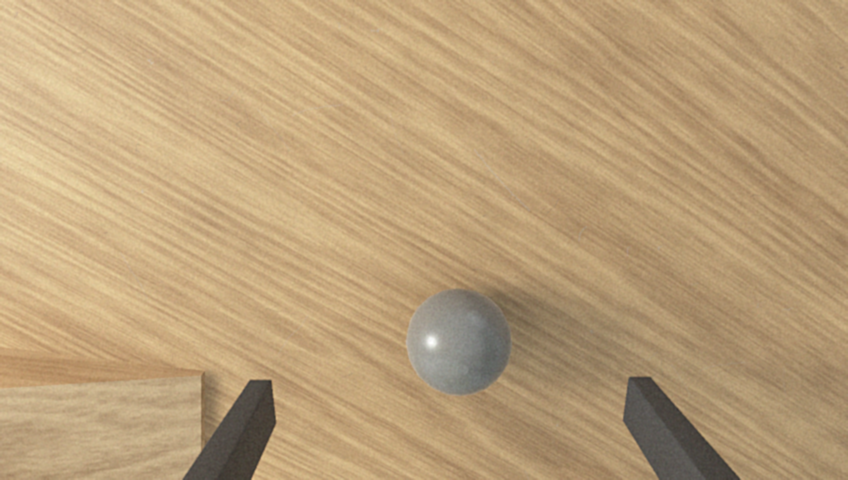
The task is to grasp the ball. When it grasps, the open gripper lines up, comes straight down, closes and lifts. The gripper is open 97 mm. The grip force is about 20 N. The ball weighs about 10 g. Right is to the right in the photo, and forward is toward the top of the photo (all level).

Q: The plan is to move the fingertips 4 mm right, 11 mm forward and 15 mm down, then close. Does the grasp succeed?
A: Yes

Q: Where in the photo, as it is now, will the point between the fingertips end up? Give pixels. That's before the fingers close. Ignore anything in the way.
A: (462, 338)

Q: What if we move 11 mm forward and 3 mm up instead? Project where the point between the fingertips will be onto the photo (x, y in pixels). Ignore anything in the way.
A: (451, 372)
